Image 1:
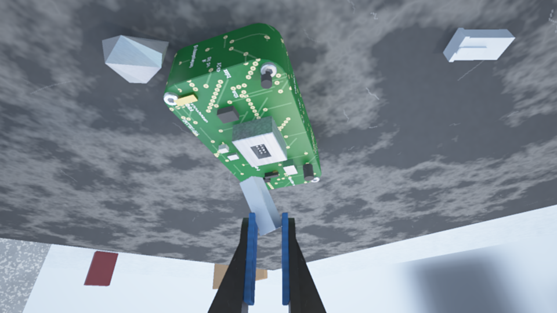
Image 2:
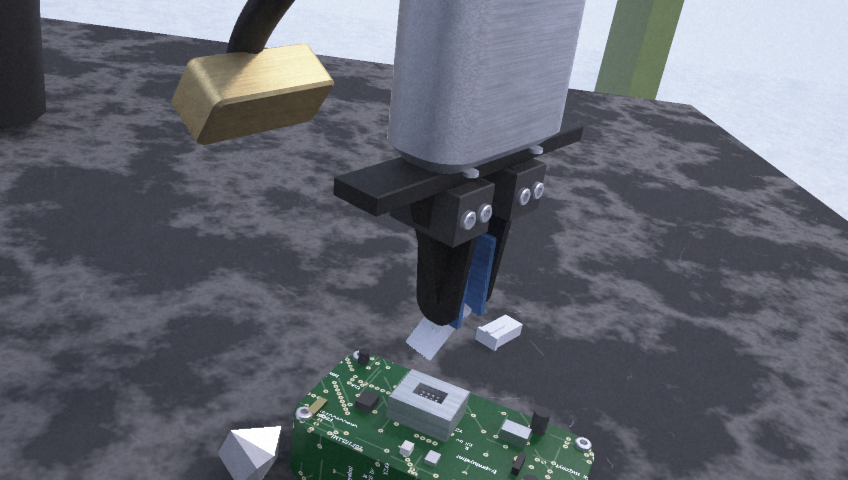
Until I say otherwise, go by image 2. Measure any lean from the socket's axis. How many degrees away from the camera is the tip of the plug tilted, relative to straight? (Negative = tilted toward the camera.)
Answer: -11°

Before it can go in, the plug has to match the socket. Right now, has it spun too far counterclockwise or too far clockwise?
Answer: counterclockwise

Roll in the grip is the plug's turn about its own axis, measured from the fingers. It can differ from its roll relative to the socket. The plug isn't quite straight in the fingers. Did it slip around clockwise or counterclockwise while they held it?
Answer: It slipped around counterclockwise, 20 degrees.

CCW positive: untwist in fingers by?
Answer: -20°

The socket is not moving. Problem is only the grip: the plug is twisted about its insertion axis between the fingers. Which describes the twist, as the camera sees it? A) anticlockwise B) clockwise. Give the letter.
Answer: A

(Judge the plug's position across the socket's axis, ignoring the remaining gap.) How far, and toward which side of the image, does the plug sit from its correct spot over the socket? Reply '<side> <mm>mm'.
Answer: left 7mm

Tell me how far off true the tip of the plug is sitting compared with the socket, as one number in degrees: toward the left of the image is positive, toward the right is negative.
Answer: 25°

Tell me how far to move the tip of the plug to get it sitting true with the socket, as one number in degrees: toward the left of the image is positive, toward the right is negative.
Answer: -25°

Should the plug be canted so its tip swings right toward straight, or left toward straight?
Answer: Right
